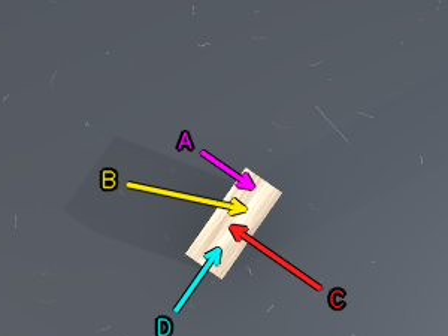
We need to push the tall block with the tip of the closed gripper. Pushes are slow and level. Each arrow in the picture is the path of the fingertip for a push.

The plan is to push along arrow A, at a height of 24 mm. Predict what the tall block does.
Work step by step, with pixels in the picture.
The push goes from (202, 152) to (251, 186).
In the picture, it goes mostly right.
The center of mass is at (232, 227).
The push's line passes above the center of mass.
Pushing right, above the center of mass, turns it clockwise.
Answer: It slides, and turns clockwise by about 15° (seen from above).
